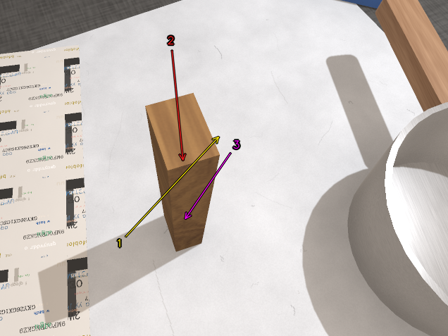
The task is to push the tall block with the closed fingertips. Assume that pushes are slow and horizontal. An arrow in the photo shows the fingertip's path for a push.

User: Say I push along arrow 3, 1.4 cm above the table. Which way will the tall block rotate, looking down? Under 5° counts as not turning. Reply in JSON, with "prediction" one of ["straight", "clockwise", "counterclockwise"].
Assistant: {"prediction": "counterclockwise"}
